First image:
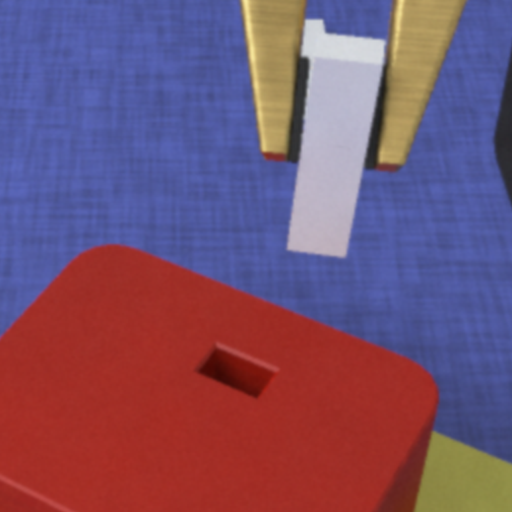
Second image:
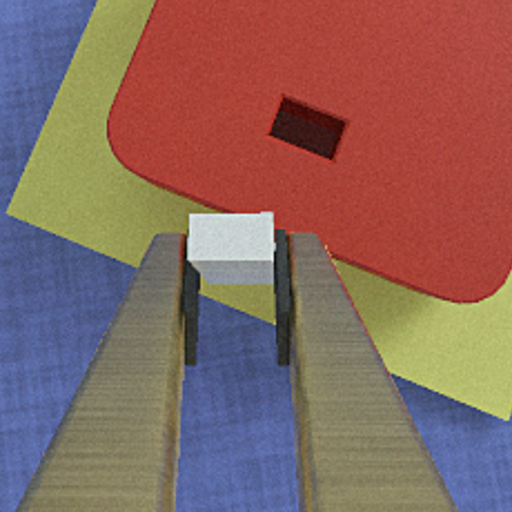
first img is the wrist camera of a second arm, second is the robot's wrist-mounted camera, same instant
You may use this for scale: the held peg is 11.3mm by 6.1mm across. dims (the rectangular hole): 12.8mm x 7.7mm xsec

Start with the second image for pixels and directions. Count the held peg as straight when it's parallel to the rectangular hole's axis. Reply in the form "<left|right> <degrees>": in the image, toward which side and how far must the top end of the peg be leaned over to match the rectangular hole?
right 2
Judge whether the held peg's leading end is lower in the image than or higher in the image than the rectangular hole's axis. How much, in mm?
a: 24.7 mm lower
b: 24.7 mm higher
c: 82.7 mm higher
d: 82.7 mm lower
a
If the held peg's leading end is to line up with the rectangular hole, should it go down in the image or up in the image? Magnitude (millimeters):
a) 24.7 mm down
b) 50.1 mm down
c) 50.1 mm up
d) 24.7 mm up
d
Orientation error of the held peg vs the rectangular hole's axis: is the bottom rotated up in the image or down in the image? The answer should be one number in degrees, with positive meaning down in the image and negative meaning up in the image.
6
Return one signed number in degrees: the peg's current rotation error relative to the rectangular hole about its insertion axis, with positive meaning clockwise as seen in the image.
-22
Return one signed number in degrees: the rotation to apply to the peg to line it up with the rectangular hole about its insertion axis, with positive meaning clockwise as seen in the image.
22
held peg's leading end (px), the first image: (317, 241)
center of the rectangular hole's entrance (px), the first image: (236, 370)
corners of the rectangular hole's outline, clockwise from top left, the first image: (216, 344), (276, 369), (257, 396), (197, 370)
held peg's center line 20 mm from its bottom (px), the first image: (329, 169)
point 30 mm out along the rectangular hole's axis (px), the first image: (243, 254)
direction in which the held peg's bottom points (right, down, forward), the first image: [0.00, 0.63, 0.78]
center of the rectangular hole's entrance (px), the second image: (307, 128)
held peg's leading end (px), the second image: (242, 265)
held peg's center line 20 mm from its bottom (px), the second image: (238, 255)
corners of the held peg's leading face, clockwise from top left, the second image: (209, 247), (274, 247), (274, 284), (209, 284)
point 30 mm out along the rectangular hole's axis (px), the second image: (318, 112)
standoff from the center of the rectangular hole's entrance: 12.3 mm
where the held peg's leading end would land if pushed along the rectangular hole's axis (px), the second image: (241, 264)
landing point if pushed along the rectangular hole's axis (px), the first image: (312, 287)
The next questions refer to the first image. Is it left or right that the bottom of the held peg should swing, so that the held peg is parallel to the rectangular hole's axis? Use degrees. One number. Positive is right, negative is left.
2
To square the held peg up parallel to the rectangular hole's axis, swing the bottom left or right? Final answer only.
right
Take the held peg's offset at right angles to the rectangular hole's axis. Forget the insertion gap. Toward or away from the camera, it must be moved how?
Toward the camera
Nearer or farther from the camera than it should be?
farther
